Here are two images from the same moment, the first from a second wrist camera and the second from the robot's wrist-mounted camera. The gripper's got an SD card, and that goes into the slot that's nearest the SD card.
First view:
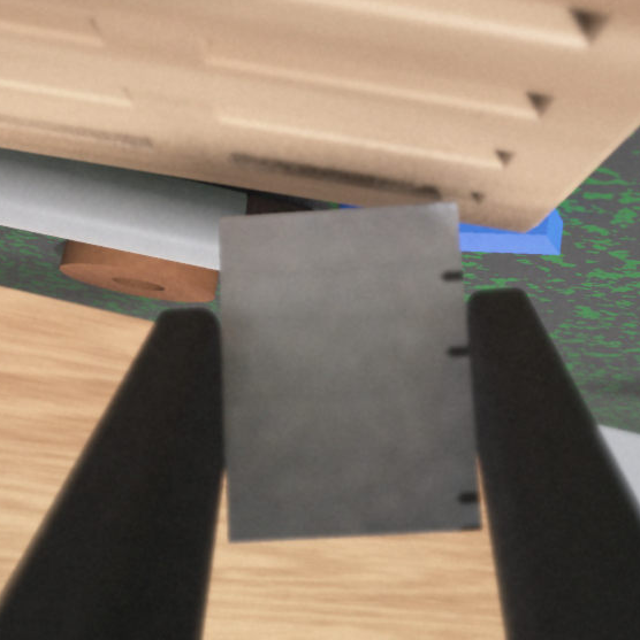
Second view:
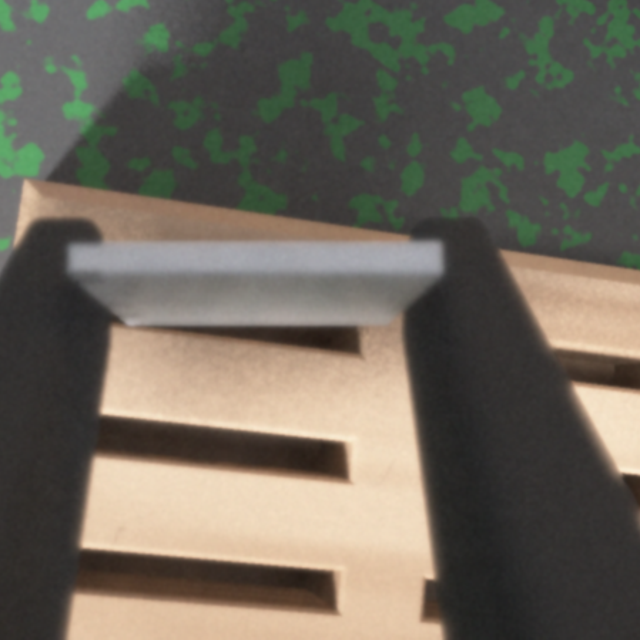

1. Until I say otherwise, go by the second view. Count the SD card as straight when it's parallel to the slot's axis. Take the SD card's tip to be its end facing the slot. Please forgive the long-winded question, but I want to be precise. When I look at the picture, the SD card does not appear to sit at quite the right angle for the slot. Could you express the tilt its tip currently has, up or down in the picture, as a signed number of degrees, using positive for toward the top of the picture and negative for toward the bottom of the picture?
-2°

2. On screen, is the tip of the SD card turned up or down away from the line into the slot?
down

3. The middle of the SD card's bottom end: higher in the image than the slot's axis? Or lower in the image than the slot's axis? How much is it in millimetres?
0 mm

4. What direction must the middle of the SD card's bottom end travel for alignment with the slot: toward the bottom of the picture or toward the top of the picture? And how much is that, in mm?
0 mm

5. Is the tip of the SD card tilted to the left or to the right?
The tip is tilted to the right.

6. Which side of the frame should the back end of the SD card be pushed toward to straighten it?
Right

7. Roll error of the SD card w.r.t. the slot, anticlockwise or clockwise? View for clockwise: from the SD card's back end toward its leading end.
Anticlockwise
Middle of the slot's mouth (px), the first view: (355, 179)
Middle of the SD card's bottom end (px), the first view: (337, 211)
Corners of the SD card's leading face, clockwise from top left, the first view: (218, 216), (456, 200), (455, 206), (222, 222)
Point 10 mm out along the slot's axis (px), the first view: (340, 274)
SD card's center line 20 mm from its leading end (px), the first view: (348, 409)
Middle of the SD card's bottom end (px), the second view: (257, 313)
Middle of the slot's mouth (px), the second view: (237, 319)
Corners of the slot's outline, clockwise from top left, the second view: (107, 283), (365, 318), (362, 354), (101, 321)
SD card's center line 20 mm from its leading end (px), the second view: (256, 283)
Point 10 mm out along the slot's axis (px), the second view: (258, 310)
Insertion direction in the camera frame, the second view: [-0.20, 0.17, 0.96]
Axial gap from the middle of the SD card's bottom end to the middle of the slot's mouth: 4 mm
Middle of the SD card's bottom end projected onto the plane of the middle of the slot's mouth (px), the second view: (250, 316)
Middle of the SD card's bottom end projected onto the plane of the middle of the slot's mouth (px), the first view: (342, 178)

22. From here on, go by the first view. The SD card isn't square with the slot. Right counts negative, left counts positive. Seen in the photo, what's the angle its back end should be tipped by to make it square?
12°

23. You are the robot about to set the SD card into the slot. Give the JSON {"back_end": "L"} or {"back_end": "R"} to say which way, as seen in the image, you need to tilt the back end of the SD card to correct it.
{"back_end": "L"}
